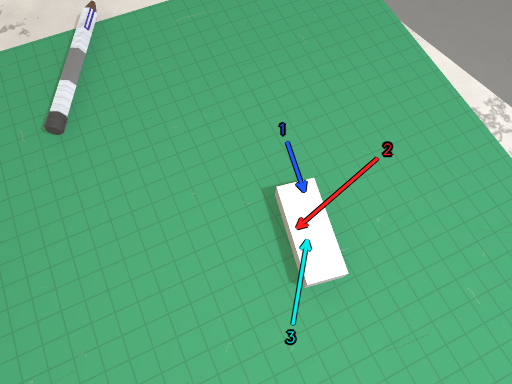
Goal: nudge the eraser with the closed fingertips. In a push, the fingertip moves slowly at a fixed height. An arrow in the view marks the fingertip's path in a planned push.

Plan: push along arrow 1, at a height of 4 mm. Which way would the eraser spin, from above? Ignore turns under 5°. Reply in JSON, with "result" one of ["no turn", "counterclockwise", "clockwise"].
{"result": "no turn"}
